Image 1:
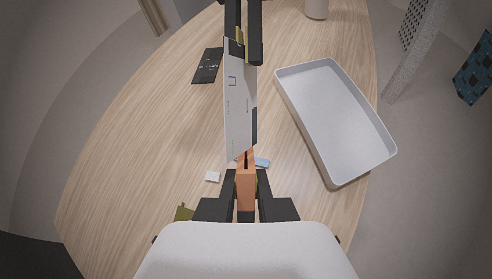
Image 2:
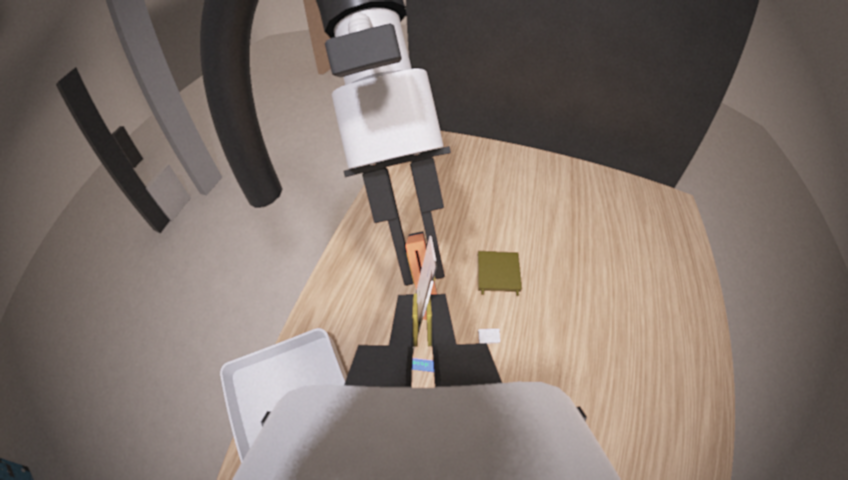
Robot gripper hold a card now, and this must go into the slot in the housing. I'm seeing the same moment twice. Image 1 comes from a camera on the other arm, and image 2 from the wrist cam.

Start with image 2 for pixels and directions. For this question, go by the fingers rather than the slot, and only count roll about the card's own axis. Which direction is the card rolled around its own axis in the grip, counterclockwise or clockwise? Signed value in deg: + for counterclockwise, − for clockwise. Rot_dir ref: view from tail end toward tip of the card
-14
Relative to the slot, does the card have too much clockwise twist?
Yes.
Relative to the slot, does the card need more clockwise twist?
No.
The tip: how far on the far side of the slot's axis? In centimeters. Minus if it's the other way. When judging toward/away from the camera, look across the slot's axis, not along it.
-1.42
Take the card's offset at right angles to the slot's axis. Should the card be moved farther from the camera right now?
Yes
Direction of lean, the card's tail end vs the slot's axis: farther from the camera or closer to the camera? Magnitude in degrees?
0°
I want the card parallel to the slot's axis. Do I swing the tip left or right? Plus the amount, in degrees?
0°
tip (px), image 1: [243, 152]
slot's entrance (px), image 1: [246, 156]
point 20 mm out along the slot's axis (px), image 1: [246, 134]
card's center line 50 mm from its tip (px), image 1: [243, 90]
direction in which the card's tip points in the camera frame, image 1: [0.01, 0.96, 0.27]
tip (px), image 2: [422, 269]
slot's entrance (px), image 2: [423, 282]
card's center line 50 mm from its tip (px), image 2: [422, 291]
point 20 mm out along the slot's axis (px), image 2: [423, 290]
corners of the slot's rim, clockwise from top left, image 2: [414, 250], [417, 249], [432, 312], [429, 313]
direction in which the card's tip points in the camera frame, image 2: [-0.01, -0.19, 0.98]
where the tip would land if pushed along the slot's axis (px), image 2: [422, 265]
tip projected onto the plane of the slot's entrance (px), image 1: [243, 162]
